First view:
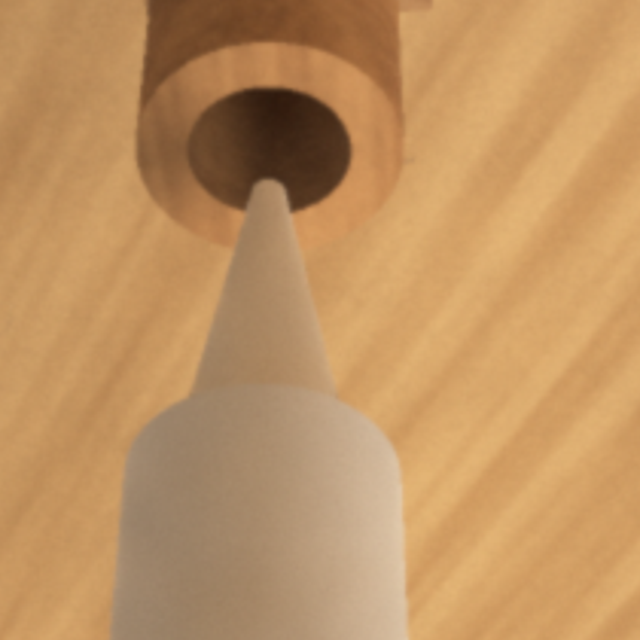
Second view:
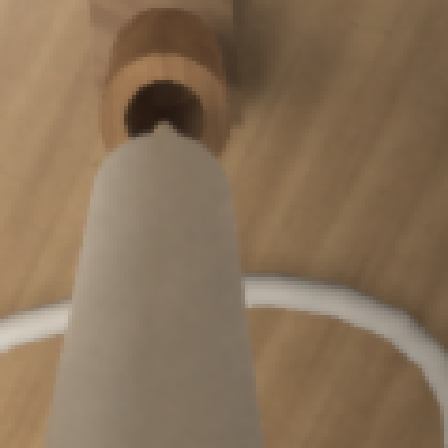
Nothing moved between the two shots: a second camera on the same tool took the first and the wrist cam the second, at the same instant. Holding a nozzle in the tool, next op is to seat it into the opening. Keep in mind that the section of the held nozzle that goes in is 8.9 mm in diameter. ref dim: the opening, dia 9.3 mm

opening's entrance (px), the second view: [164, 119]
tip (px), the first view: [268, 192]
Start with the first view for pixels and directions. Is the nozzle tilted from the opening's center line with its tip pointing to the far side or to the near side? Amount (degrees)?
far side, 0.2°
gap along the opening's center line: 3.7 mm
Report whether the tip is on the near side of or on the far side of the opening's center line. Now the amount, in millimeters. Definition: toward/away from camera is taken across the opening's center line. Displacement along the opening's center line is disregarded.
near side, 0.2 mm
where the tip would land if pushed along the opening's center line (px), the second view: [164, 121]
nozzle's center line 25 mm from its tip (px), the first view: [260, 535]
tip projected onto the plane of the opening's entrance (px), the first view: [269, 150]
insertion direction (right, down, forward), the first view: [0.05, -0.71, 0.70]
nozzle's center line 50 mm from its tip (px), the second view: [157, 349]
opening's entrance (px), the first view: [269, 152]
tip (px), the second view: [164, 130]
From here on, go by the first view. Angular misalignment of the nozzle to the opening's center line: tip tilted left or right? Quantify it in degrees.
left, 0.3°
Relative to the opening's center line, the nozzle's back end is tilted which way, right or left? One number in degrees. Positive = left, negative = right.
-0.3
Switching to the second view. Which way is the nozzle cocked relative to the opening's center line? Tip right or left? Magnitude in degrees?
right, 0.3°
